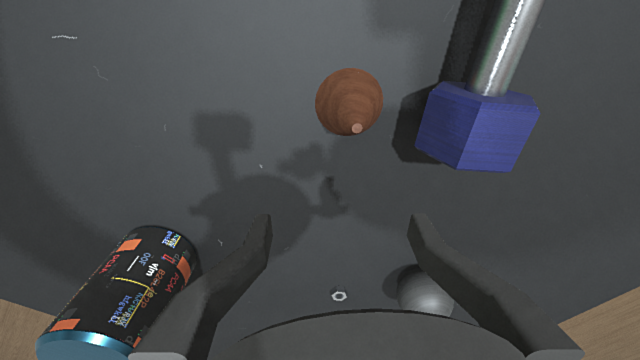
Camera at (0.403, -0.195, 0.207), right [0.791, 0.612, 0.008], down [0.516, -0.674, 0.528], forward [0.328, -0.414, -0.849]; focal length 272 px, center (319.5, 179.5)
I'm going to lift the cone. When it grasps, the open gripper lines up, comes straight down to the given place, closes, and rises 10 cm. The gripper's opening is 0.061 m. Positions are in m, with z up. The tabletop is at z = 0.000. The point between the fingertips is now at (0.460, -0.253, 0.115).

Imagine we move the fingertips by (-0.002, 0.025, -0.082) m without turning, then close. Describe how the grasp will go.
It's held firmly, and lifts cleanly.

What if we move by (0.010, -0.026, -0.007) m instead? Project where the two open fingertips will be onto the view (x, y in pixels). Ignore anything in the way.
(261, 256) and (379, 256)

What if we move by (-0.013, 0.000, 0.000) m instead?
(245, 212) and (387, 211)

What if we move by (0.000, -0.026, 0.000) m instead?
(242, 258) and (368, 258)

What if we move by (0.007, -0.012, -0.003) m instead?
(270, 243) and (397, 243)

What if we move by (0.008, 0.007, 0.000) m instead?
(295, 224) and (432, 224)

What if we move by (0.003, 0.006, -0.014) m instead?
(288, 202) and (414, 201)

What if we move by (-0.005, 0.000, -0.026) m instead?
(270, 188) and (387, 188)
